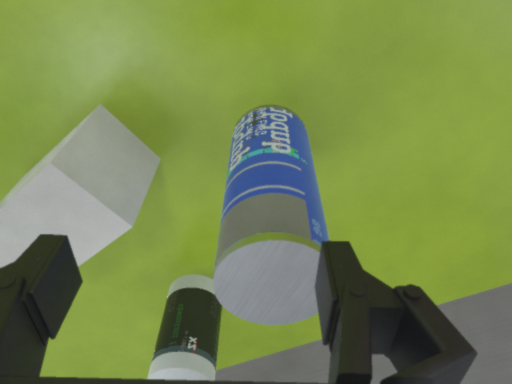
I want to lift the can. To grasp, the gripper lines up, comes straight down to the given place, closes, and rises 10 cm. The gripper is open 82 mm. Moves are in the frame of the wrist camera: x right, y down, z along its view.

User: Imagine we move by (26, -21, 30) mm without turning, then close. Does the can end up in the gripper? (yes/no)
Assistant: no

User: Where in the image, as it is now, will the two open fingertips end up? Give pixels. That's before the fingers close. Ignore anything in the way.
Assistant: (171, 196) and (369, 201)
